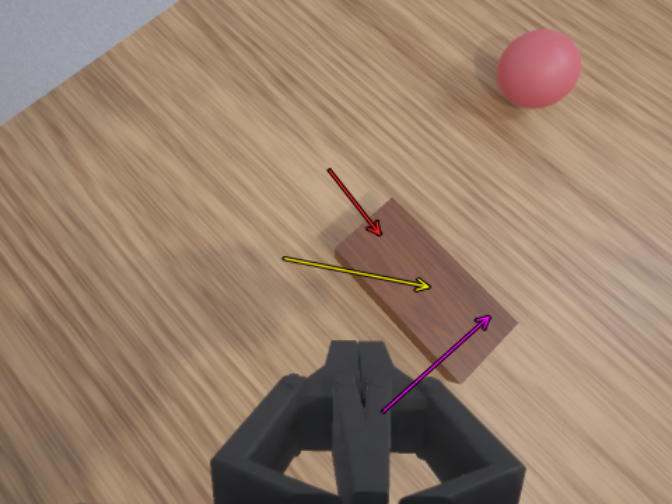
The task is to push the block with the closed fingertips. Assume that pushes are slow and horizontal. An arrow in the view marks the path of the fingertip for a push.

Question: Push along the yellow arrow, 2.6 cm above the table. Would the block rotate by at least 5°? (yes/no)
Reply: yes
